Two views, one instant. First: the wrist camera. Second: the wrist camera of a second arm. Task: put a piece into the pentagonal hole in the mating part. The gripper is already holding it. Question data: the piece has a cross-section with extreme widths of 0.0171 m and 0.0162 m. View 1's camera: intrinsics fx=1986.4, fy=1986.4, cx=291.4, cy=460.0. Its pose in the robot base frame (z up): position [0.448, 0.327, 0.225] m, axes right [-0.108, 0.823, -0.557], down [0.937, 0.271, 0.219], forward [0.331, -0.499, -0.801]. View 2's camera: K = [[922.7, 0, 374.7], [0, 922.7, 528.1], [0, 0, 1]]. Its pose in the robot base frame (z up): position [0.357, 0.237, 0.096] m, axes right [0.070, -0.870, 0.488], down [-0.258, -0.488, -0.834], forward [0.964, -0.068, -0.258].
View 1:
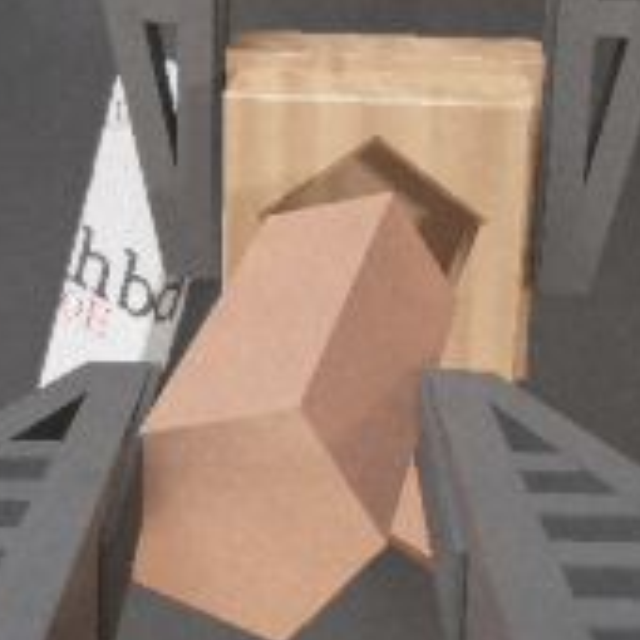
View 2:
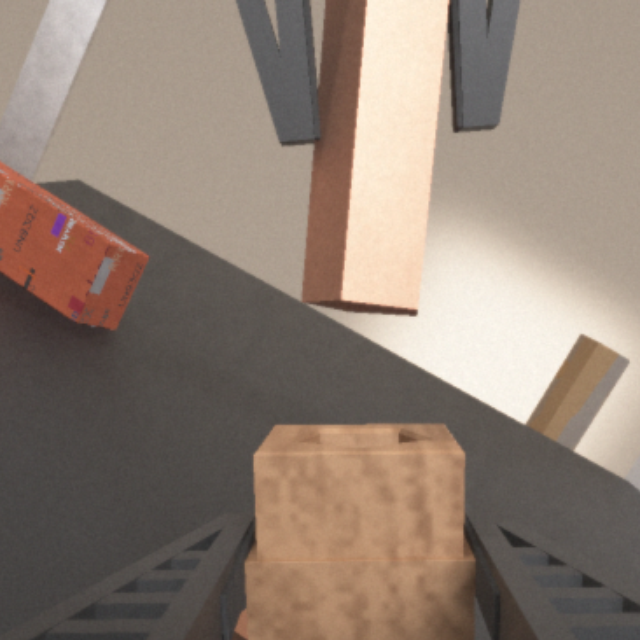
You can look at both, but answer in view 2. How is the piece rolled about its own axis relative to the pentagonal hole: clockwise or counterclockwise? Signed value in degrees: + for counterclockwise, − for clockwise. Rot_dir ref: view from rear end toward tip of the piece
-21
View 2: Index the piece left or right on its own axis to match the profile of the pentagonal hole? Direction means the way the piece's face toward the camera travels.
right
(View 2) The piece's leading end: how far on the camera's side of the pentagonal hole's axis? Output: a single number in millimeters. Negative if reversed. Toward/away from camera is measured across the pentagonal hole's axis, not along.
2.0
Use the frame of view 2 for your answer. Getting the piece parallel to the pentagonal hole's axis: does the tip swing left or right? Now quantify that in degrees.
right, 6 degrees
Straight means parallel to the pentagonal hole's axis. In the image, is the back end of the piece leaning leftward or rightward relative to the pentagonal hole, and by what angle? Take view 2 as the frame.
Rightward, 6°
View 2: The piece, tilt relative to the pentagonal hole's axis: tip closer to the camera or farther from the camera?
closer
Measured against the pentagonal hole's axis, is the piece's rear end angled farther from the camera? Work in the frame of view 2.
yes
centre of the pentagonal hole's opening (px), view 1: (372, 255)
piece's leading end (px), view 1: (351, 286)
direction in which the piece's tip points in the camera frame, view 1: [0.18, -0.43, 0.89]
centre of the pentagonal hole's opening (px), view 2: (359, 436)
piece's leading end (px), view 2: (365, 308)
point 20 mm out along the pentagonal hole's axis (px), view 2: (357, 294)
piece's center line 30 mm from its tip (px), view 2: (386, 80)
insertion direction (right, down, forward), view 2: [0.01, 0.97, 0.23]
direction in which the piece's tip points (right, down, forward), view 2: [-0.09, 0.99, 0.14]
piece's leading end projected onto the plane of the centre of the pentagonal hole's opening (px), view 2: (366, 438)
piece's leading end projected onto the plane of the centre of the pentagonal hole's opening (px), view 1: (361, 233)
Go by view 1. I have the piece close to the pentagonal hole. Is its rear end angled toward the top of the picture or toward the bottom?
Bottom
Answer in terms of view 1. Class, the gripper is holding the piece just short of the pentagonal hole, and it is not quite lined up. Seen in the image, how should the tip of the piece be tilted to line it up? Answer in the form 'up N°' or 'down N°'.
down 5°
